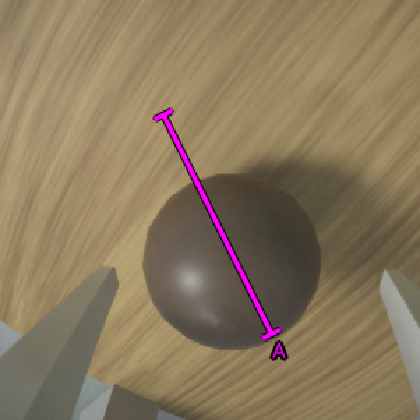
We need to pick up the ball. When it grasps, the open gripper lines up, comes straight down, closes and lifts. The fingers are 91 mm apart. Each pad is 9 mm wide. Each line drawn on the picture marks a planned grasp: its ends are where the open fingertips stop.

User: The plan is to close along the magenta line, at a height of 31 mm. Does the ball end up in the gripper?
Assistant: Yes.
